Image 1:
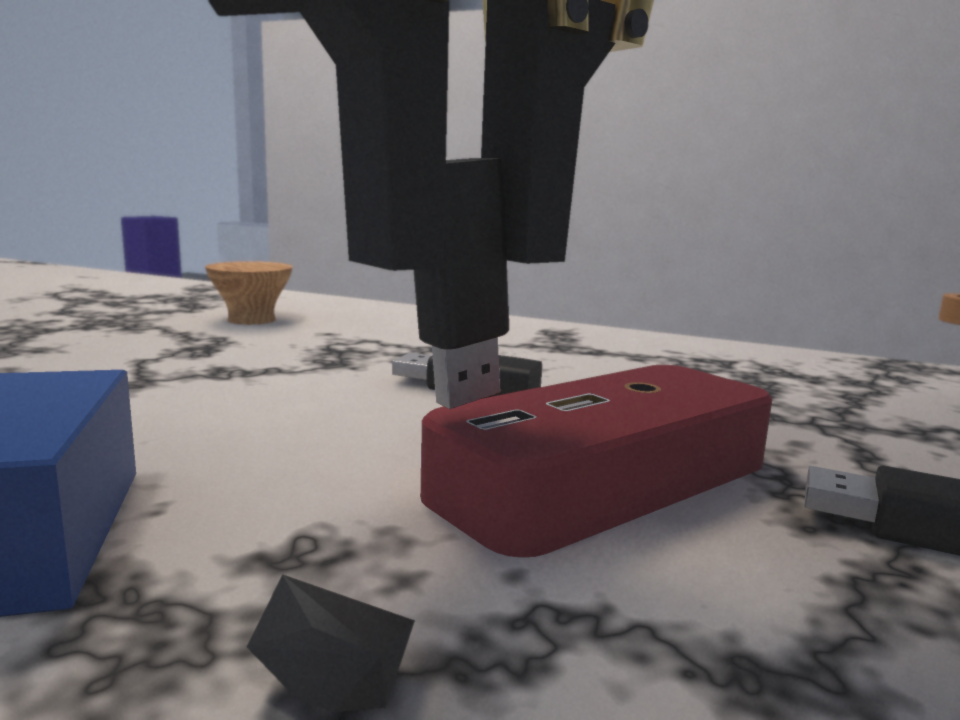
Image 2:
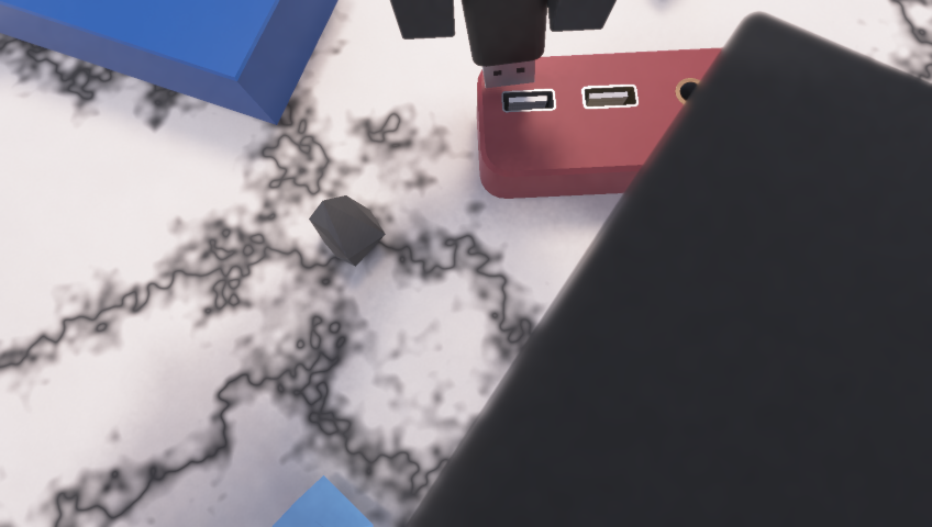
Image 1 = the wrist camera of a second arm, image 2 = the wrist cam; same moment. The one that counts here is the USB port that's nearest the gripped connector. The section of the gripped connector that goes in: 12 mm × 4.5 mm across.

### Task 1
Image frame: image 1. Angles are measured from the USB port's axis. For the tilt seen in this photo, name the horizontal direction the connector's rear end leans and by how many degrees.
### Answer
Left, 5°
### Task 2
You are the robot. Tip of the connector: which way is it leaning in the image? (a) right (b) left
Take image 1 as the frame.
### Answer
a
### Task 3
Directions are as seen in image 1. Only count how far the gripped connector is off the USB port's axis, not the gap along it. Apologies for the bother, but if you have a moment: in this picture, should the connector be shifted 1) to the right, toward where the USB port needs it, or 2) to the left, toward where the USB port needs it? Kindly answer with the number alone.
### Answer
1
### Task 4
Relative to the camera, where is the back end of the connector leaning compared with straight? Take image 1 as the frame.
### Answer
Toward the camera
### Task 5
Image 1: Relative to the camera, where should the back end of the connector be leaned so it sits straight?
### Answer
Away from the camera
